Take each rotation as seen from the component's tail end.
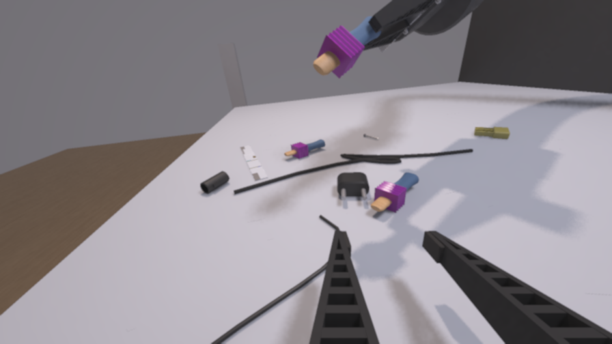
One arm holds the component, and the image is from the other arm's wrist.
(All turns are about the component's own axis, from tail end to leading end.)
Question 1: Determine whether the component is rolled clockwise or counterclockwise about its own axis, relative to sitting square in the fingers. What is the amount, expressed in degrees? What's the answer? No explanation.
Clockwise, 8.9°
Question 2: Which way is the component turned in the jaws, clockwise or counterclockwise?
Clockwise
